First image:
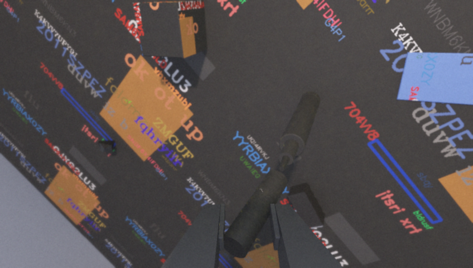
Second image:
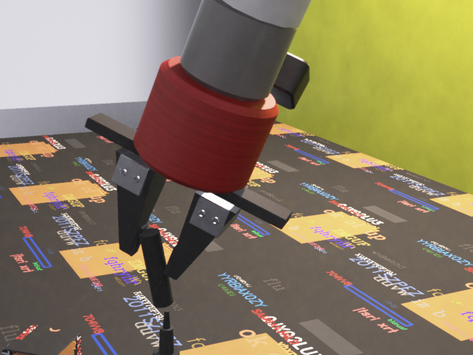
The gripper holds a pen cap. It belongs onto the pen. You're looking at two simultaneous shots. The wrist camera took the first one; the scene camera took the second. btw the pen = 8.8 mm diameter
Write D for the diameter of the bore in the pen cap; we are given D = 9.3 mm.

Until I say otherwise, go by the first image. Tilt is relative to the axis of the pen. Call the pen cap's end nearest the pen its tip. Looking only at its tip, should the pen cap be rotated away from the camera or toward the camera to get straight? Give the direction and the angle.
Away from the camera, 9°
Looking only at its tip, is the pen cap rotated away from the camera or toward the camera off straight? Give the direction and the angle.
Toward the camera, 9°
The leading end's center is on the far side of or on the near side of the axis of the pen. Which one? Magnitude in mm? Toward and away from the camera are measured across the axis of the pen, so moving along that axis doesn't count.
far side, 2.7 mm
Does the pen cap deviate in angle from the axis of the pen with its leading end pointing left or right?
right
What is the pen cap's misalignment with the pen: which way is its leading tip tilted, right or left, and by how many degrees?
Right, 7 degrees
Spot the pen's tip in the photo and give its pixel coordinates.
(281, 169)
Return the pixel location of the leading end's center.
(277, 179)
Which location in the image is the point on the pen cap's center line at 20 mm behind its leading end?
(259, 206)
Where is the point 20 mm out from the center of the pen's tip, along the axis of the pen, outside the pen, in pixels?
(271, 192)
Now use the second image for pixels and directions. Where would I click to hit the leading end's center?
(163, 303)
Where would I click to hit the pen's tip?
(166, 310)
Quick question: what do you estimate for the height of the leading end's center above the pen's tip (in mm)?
5.8 mm
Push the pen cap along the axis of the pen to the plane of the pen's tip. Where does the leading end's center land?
(163, 312)
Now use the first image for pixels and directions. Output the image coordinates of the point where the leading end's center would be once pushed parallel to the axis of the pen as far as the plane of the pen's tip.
(279, 172)
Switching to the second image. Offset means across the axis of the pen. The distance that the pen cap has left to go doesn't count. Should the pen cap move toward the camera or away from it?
away
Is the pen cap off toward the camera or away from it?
toward
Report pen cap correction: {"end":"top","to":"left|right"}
{"end":"top","to":"right"}
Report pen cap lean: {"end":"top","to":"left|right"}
{"end":"top","to":"left"}
